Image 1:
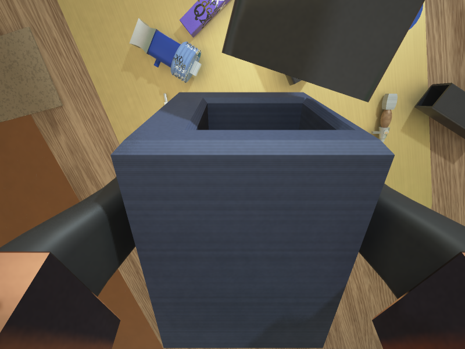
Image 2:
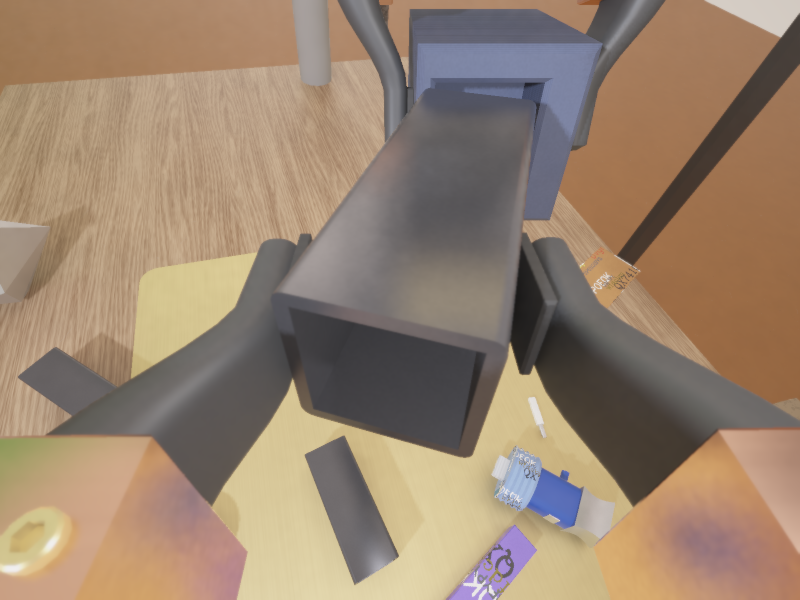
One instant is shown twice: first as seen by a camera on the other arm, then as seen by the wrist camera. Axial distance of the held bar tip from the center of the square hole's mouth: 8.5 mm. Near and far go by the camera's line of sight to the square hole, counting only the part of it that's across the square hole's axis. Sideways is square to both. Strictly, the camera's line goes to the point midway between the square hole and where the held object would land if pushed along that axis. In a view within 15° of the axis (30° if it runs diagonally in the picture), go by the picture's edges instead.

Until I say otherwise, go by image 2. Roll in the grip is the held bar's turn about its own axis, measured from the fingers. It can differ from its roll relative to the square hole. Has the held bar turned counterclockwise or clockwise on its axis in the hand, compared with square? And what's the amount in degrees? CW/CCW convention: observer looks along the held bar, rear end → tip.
clockwise, 1 deg

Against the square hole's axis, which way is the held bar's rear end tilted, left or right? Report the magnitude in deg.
left, 16 deg

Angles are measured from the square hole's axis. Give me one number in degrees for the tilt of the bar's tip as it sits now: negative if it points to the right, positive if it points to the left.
-16°

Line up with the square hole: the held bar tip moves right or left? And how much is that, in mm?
right, 4 mm

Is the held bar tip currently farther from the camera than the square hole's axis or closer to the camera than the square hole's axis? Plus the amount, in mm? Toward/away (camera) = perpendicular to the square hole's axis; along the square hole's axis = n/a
closer, 3 mm

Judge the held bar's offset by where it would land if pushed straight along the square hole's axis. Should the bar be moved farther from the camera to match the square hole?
Yes

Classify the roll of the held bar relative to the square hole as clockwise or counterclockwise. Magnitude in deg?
clockwise, 2 deg

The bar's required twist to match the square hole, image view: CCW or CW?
CCW

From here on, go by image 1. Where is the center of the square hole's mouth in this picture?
(260, 109)

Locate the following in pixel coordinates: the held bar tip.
(284, 74)

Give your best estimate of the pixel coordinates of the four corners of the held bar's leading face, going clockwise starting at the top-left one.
(220, 52), (372, 104), (321, 86), (227, 54)

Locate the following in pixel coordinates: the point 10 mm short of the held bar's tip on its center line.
(302, 27)

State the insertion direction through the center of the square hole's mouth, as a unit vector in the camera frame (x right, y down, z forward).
[0.00, 0.87, 0.48]

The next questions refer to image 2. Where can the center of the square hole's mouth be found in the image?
(483, 140)

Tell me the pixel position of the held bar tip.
(469, 150)

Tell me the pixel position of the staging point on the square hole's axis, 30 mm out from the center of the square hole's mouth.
(503, 187)

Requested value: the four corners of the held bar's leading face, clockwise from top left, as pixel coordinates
(422, 87), (538, 100), (511, 205), (415, 190)

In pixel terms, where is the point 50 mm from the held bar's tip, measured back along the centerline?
(431, 255)

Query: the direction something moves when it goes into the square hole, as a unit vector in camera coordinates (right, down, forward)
[-0.01, -0.68, 0.73]

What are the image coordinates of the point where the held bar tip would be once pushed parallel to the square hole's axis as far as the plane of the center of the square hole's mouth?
(465, 139)

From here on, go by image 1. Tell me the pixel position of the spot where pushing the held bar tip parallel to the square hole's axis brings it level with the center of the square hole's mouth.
(280, 109)
